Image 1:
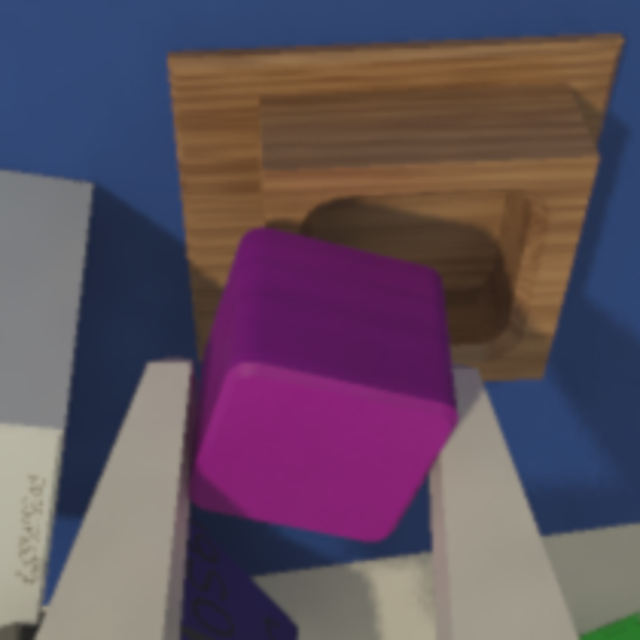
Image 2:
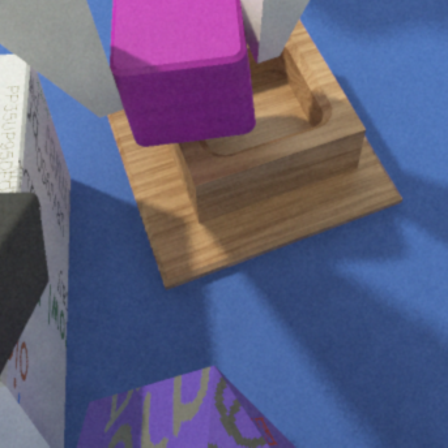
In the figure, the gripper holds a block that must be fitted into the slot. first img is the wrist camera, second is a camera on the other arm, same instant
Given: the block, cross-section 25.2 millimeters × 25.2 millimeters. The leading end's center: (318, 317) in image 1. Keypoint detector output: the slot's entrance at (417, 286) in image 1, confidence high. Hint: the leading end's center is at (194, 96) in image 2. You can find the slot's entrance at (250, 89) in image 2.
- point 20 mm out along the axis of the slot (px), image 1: (442, 405)
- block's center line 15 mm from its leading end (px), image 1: (317, 404)
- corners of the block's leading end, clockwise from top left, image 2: (140, 63), (243, 50), (252, 132), (139, 147)
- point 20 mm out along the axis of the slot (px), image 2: (251, 28)
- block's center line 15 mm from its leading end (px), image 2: (183, 49)
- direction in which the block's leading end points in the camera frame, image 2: [0.04, 0.67, 0.74]
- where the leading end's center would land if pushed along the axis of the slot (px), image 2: (195, 108)
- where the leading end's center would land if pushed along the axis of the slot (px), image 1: (315, 294)
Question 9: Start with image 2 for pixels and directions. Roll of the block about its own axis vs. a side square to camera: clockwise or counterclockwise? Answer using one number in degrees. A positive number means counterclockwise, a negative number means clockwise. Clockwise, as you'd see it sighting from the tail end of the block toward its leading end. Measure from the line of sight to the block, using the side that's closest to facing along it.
-8
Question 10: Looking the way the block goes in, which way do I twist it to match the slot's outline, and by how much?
Counterclockwise, 16°
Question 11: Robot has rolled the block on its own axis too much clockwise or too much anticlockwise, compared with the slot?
clockwise
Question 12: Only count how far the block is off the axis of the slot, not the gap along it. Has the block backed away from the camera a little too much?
No
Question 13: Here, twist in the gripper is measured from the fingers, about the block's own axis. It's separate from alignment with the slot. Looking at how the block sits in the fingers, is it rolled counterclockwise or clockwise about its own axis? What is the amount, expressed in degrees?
16° clockwise
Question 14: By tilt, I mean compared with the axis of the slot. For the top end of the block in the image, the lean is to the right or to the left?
left
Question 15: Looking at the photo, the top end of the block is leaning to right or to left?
left
